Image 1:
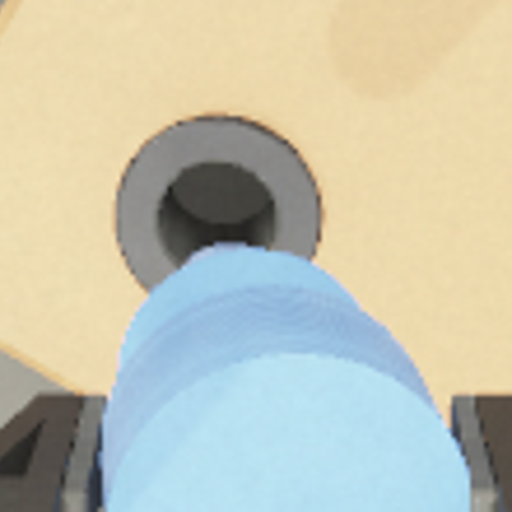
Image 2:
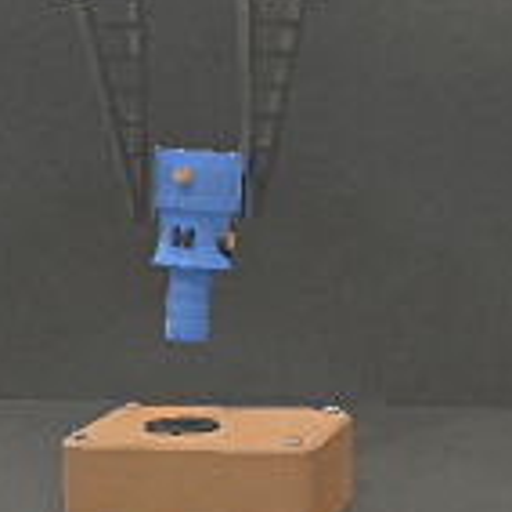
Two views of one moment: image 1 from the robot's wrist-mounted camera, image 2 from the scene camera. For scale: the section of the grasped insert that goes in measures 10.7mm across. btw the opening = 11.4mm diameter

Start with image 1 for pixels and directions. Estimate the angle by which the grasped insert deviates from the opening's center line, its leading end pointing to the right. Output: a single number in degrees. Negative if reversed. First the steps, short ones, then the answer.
Leading end at [228, 302]
30 mm back along its center line: [262, 425]
If it were straight, that would be at [219, 429]
The difference has a component of 42.9 px to the right
At about 13.9 px/mm, that's 42.9 / 13.9 = 3.1 mm
Its back end leans asin(3.1 / 30) = 6° that way, so its leading end points to the left
=> -6
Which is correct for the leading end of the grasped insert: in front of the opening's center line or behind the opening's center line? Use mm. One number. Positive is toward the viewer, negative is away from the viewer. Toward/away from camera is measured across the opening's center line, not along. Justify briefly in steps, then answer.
Image 1: leading end at [228, 302], opening at [217, 221]
Image 2: leading end at [185, 338], opening at [181, 422]
Let g be the gap along the axis, d the offset away from image 1's camera, and s the offset to the right in image 1
s ≈ 1.6 mm
In image 1 it looks 6.8 mm out along the axis: 0.27 g + 0.96 d - 0.01 s = 6.8
In image 2 it looks 21.9 mm out along the axis: 0.99 g - 0.17 d + 0.03 s = 21.9
Solving: g = 22.2 mm, d = 0.9 mm
=> -0.9
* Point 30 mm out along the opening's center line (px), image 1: [207, 319]
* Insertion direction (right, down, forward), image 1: [0.00, -0.36, 0.93]
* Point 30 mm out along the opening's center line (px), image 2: [178, 309]
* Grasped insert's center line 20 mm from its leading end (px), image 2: [191, 262]
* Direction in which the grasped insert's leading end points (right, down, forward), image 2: [-0.07, 0.99, 0.08]
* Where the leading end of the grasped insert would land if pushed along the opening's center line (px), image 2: [187, 422]
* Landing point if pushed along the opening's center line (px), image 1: [233, 230]
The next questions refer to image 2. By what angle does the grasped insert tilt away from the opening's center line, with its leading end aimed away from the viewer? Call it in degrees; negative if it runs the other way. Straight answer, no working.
-2
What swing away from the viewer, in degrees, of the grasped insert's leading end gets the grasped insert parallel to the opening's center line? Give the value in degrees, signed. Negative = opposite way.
2
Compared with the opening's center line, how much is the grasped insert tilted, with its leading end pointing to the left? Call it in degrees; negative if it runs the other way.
6
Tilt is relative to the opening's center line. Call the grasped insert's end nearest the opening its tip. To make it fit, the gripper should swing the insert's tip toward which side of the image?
Right
